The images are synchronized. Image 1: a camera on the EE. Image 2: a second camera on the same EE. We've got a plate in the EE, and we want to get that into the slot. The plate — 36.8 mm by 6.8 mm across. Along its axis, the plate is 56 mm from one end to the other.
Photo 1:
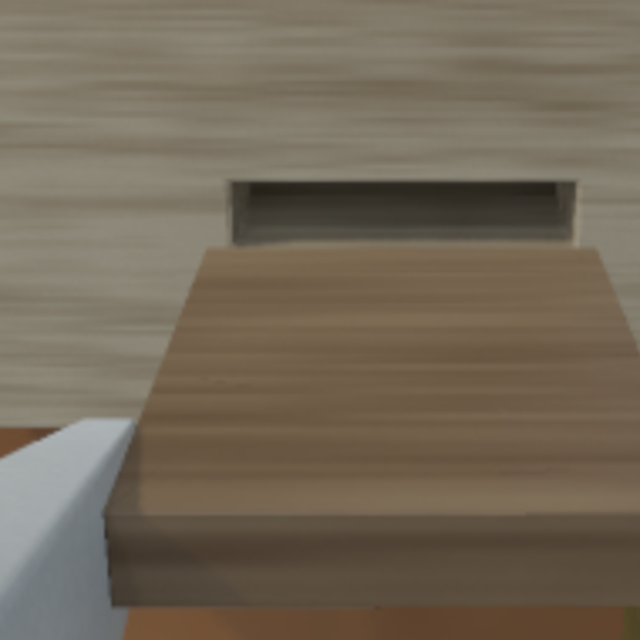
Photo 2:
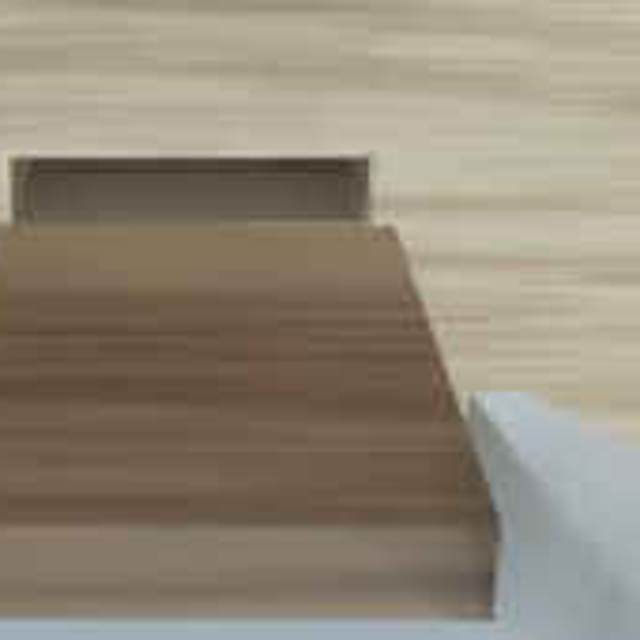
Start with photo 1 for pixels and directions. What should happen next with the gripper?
It's lined up and straight, so slide it straight in.
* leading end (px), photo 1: [401, 281]
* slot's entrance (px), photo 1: [403, 216]
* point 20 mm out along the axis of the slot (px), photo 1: [403, 273]
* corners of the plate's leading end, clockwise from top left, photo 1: [206, 247], [596, 246], [592, 314], [210, 314]
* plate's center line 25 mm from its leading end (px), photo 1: [402, 377]
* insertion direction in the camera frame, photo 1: [0.00, -0.39, 0.92]
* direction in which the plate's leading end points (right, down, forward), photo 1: [-0.01, -0.39, 0.92]
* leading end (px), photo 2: [190, 259]
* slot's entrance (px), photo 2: [188, 191]
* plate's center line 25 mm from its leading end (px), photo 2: [189, 368]
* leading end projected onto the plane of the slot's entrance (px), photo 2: [191, 190]
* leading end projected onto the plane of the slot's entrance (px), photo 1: [401, 217]
